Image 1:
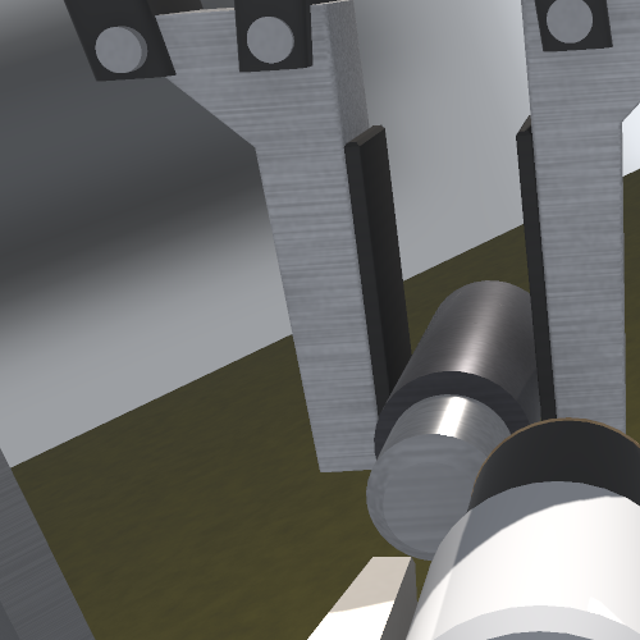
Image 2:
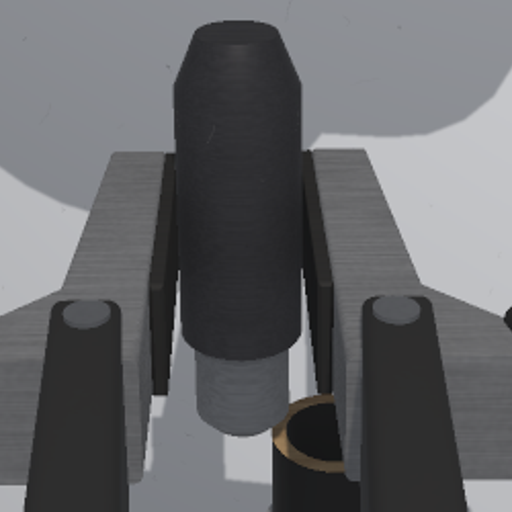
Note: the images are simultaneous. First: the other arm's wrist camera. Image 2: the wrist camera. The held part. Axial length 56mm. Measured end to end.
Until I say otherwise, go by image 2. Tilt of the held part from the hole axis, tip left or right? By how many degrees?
0°
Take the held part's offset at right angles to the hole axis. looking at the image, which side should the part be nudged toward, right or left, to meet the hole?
right
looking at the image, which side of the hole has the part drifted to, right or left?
left
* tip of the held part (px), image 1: (432, 507)
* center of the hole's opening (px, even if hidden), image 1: (569, 510)
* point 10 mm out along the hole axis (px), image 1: (574, 464)
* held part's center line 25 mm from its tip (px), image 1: (468, 407)
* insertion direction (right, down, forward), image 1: [0.00, 0.25, -0.97]
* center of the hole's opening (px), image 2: (334, 431)
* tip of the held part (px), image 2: (243, 417)
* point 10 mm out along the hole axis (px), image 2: (335, 368)
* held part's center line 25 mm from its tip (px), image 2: (240, 253)
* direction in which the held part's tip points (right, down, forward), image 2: [0.02, 0.96, 0.29]
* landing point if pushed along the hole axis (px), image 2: (243, 432)
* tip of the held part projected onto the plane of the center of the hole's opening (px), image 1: (427, 519)
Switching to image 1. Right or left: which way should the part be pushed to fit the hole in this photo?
It should be pushed to the right.
